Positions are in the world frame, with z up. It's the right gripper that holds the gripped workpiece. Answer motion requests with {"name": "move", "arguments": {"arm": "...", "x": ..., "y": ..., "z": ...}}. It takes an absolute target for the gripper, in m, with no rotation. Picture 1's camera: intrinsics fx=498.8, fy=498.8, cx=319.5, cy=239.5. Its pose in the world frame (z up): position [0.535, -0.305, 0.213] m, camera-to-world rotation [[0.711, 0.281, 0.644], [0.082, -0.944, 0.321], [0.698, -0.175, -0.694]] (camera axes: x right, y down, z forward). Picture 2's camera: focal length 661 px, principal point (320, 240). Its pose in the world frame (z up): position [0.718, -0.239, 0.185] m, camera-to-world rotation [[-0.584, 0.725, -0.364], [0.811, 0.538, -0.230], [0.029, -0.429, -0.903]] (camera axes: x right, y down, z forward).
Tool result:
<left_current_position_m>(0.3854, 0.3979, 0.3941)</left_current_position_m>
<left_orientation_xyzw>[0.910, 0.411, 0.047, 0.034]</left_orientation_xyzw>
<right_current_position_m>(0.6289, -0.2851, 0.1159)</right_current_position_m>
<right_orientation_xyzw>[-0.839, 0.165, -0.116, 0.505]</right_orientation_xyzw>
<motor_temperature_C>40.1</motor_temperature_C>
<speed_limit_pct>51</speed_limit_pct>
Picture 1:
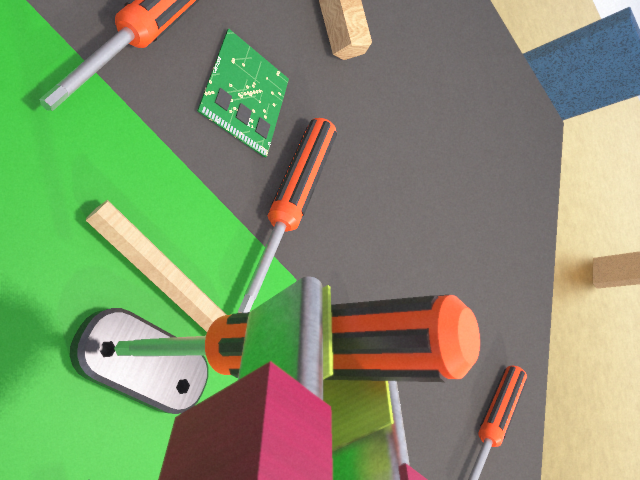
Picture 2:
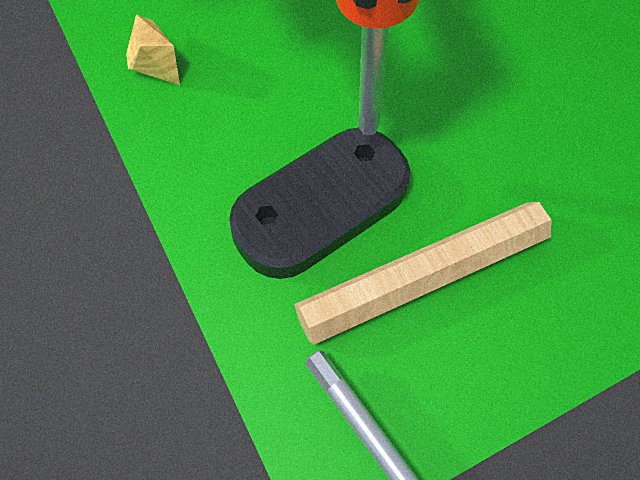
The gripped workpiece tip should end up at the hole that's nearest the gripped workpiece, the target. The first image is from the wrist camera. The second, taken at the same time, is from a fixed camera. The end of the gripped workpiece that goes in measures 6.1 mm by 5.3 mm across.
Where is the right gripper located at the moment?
(0.6289, -0.2851, 0.1159)

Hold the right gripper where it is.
{"name": "move", "arguments": {"arm": "right", "x": 0.6289, "y": -0.2851, "z": 0.1159}}

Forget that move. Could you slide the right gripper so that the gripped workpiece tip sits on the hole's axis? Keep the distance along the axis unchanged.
{"name": "move", "arguments": {"arm": "right", "x": 0.6292, "y": -0.2850, "z": 0.1159}}
